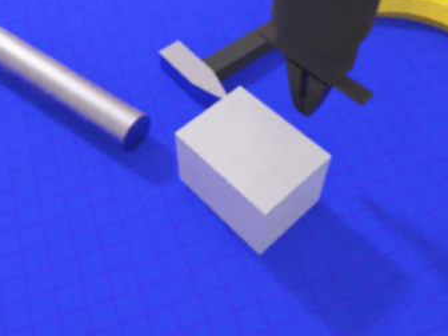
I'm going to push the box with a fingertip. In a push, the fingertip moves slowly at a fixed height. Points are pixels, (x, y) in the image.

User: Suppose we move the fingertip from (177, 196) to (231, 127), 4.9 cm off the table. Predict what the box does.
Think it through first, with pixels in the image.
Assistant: In the image, it goes mostly up.
The center of mass is at (249, 167). Projected to the push's height, it's at (250, 156).
The push's line passes left of the center of mass.
Pushing up, left of the center of mass, turns it clockwise.
Answer: It slides, and turns clockwise by about 35° (seen from above).
